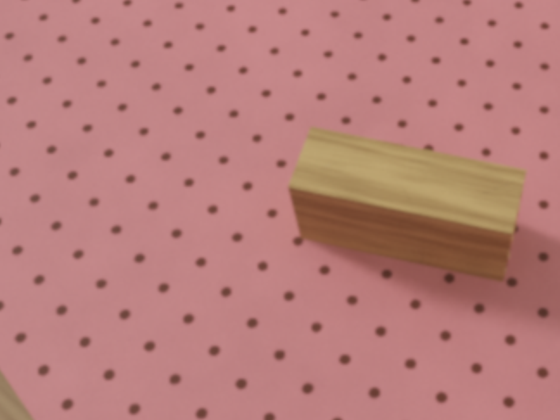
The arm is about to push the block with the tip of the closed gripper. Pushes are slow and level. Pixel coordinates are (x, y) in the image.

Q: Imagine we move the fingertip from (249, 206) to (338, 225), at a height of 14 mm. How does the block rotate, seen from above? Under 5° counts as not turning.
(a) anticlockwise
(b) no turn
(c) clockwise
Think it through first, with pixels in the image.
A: In the image, it goes mostly right.
The center of mass is at (408, 205).
The push's line passes below the center of mass.
Pushing right, below the center of mass, turns it counterclockwise.
Answer: a
